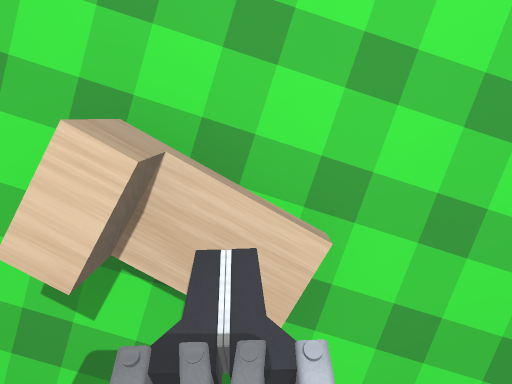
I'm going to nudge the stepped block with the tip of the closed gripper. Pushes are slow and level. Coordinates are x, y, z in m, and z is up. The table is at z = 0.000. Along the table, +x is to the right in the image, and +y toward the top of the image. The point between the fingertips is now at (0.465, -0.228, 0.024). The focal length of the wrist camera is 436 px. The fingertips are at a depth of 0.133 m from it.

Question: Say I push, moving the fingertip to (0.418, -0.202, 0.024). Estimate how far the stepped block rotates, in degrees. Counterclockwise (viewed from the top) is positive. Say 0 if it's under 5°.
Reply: 0

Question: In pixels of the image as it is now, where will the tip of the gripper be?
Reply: (68, 182)

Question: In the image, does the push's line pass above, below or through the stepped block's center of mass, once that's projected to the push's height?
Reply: Through it
